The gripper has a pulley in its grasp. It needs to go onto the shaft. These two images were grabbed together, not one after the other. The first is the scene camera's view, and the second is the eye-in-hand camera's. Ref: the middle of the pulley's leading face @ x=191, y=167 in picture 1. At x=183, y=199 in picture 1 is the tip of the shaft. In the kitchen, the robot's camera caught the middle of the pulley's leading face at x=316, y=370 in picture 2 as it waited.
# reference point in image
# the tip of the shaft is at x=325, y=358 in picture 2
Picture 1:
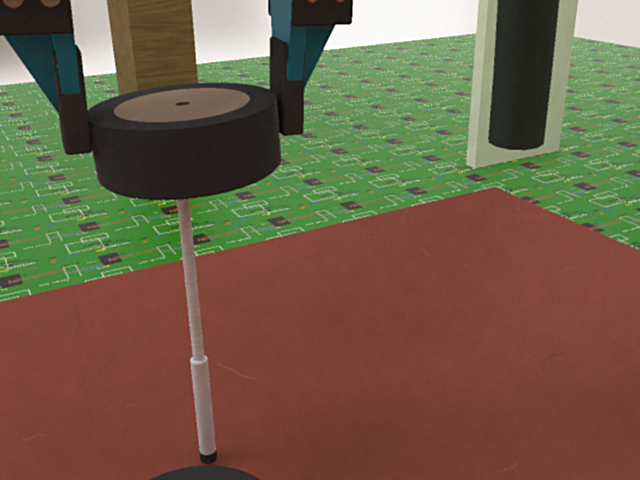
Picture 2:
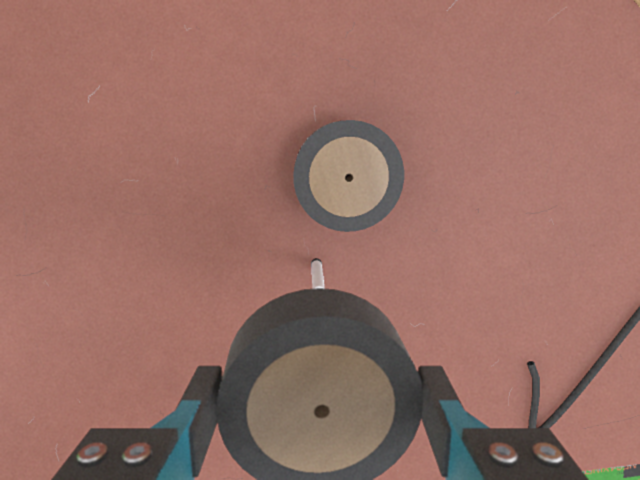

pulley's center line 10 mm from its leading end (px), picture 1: x=186, y=134
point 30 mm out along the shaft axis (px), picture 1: x=173, y=99
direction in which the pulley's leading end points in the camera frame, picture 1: [0.05, 0.91, 0.42]
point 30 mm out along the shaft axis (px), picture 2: x=330, y=420
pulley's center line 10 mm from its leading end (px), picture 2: x=319, y=390
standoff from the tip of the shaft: 10 mm
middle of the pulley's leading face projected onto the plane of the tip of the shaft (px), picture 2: x=315, y=352
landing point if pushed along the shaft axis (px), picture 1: x=194, y=200
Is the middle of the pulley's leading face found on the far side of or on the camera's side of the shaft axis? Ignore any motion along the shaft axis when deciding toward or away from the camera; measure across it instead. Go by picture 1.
camera's side
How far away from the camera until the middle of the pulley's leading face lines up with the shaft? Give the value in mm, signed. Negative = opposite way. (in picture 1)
1
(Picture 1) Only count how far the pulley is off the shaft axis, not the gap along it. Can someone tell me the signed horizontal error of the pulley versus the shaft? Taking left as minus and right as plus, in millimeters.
+3 mm
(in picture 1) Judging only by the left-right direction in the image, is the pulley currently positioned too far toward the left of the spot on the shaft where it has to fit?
No
